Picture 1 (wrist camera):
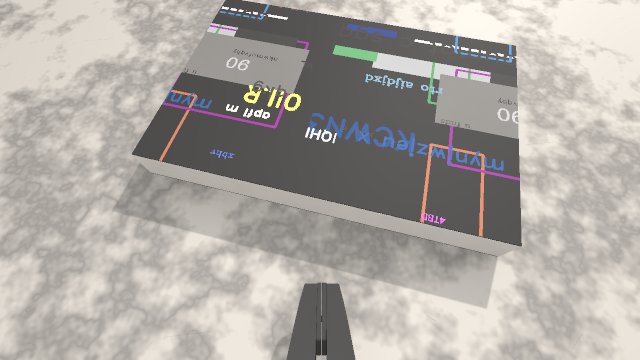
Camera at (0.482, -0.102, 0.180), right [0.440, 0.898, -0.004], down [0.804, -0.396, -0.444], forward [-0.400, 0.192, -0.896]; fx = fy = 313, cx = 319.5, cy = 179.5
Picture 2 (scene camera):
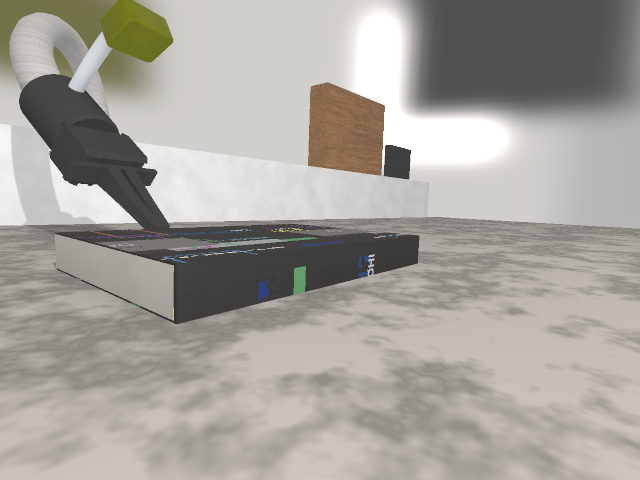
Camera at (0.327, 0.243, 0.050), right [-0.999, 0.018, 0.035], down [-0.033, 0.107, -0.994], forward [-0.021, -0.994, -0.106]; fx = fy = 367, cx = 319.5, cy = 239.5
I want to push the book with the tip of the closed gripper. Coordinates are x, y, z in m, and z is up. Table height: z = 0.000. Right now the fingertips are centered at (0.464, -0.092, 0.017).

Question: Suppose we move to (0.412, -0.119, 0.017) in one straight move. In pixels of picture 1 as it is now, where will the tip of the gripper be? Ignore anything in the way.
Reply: (236, 222)

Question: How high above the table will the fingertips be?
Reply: 0.017 m

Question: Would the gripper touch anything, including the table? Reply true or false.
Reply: false

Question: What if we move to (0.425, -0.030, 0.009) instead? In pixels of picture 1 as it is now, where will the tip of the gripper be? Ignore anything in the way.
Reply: (384, 182)

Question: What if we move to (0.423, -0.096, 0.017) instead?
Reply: (282, 220)
